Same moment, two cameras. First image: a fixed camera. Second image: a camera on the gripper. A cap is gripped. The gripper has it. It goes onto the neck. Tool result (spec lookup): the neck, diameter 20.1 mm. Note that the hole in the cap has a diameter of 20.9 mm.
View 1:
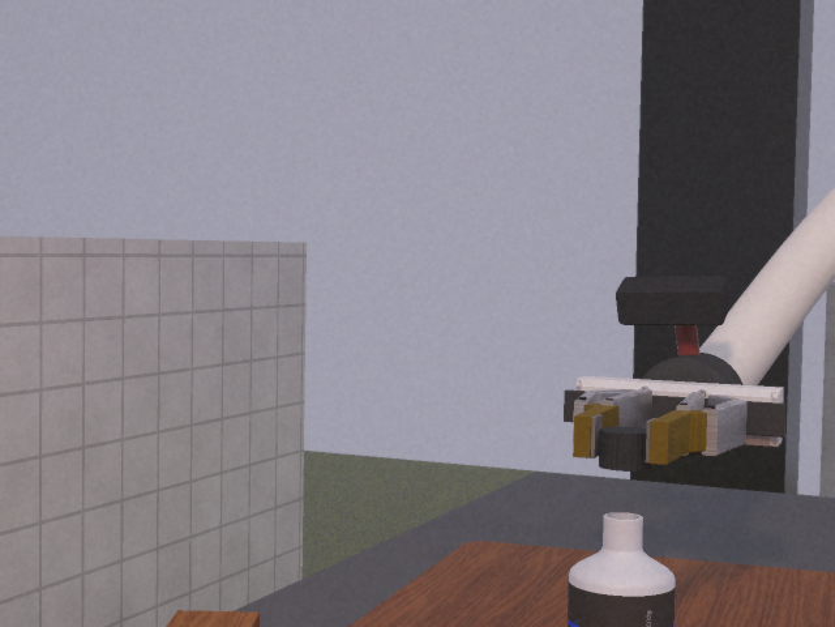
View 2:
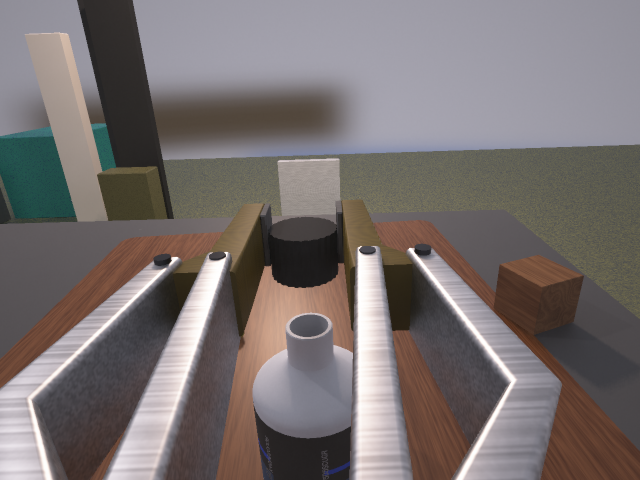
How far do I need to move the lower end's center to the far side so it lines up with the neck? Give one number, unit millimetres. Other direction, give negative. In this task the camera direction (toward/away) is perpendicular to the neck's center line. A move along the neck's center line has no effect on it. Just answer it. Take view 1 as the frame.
0
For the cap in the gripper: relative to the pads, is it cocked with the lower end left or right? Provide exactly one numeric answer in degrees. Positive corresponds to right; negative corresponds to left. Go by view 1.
0
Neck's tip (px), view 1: (623,516)
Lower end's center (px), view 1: (624,466)
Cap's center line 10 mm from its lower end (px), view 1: (625,447)
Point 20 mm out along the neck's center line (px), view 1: (624,477)
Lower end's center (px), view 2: (305,271)
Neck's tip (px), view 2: (308,325)
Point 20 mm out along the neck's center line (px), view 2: (306,283)
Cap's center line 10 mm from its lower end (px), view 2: (304,249)
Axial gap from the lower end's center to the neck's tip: 25 mm
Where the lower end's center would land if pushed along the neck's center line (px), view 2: (308,325)
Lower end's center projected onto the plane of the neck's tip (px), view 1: (623,516)
